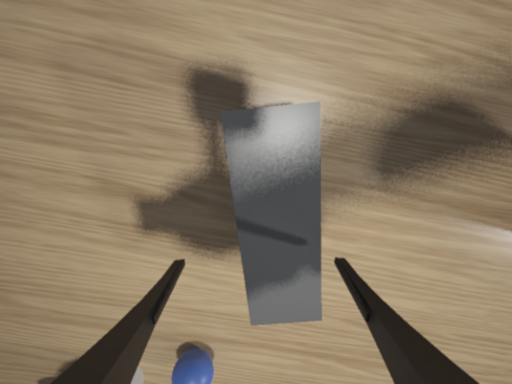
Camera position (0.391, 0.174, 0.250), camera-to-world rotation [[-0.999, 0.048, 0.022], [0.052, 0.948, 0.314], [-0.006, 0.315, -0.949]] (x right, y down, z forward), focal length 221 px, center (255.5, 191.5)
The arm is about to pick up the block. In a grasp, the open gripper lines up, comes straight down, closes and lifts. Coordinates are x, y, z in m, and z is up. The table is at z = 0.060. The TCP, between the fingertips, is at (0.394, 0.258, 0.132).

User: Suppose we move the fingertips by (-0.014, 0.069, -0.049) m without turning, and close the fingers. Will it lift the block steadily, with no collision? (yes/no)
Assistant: no

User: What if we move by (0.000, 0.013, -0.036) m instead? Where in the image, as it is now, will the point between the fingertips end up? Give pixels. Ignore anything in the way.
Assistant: (259, 247)

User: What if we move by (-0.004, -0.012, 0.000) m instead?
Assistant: (265, 243)
